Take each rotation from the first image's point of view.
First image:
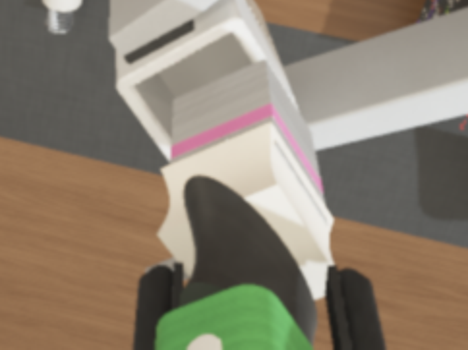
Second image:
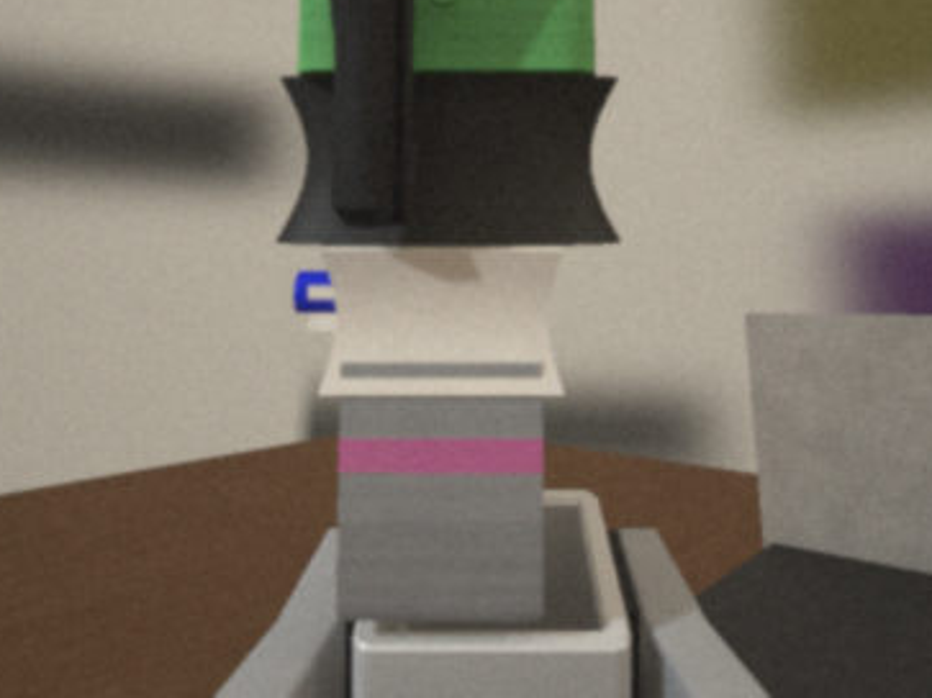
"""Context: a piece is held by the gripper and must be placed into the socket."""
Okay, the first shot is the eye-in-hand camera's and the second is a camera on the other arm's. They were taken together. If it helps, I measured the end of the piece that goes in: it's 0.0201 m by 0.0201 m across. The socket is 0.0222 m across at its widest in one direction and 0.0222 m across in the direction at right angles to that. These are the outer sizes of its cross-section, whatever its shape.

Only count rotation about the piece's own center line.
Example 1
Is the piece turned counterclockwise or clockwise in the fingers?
Counterclockwise
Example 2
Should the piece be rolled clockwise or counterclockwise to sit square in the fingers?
Clockwise
